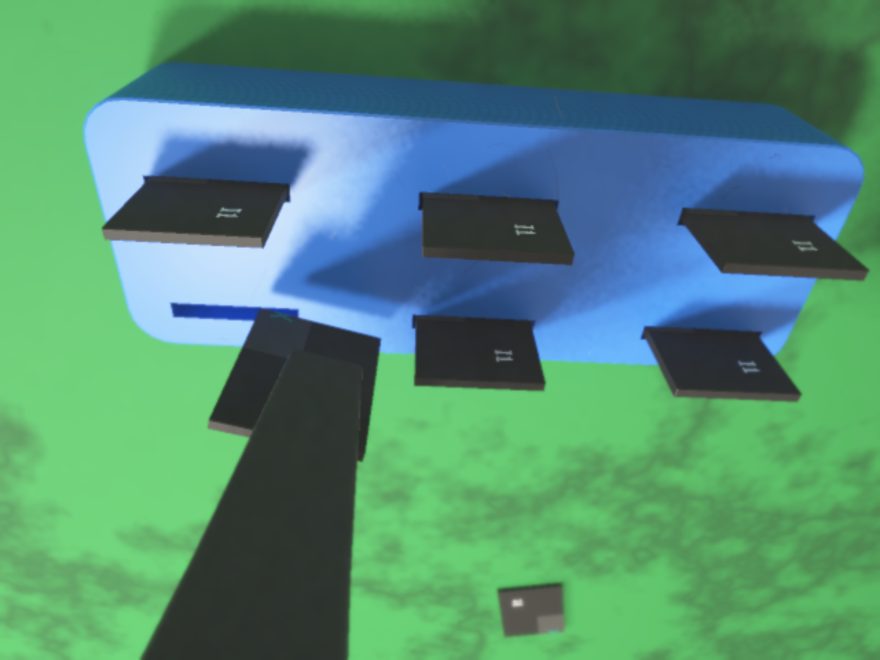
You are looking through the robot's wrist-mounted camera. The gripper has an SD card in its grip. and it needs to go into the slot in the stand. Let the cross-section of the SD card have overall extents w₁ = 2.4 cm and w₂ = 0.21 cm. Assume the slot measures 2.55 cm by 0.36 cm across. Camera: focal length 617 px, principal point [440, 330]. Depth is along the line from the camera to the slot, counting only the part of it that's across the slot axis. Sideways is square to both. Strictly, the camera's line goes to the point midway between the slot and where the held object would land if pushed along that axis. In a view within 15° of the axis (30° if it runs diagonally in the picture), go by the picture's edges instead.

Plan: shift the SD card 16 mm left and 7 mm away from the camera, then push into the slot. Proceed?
Not yet. Turn the SD card 13° counterclockwise, as seen from its rear end. Then make that move, and slide it straight in.
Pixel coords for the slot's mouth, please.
[235, 313]
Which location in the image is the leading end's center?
[321, 326]
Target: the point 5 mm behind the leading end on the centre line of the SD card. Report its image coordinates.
[316, 341]
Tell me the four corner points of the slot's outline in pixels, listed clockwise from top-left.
[169, 302], [298, 308], [299, 323], [173, 317]
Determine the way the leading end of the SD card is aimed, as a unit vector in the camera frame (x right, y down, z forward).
[0.00, -0.56, 0.83]
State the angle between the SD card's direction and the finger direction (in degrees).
0°
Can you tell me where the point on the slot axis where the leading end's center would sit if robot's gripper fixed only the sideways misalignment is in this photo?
[228, 328]
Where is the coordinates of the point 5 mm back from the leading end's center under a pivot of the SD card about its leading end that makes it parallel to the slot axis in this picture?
[317, 341]
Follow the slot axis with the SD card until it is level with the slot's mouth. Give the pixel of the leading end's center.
[324, 311]
